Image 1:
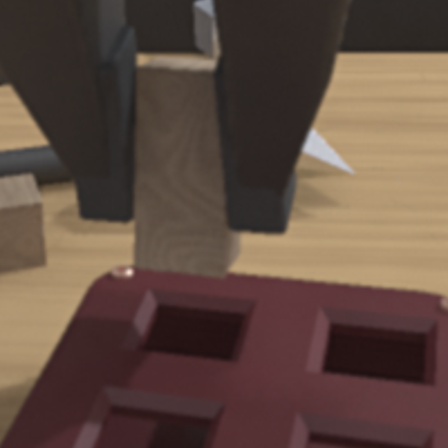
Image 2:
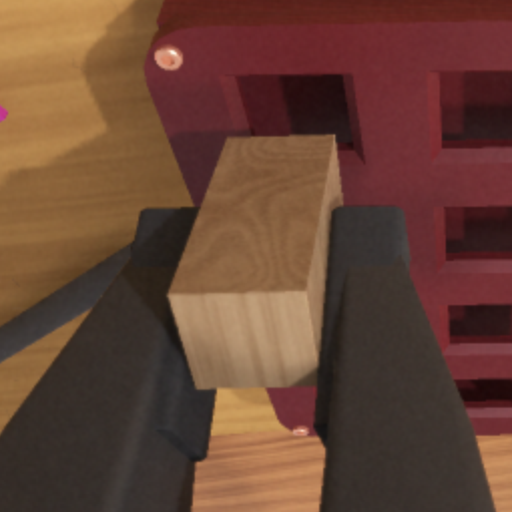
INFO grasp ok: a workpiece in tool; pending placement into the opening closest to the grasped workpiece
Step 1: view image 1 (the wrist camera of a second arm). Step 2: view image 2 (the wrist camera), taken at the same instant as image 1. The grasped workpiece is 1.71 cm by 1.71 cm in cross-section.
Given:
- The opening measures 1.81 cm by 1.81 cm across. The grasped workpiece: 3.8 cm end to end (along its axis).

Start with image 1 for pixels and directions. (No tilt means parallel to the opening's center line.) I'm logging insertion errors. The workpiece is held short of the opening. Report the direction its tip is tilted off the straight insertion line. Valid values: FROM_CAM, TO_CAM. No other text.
TO_CAM

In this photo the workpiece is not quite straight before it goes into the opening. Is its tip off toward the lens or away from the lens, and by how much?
Toward the lens, 13°

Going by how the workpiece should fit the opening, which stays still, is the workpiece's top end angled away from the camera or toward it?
The top end is angled 13 degrees away from the camera.

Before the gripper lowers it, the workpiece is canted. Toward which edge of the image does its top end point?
Right

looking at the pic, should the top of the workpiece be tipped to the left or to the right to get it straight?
left
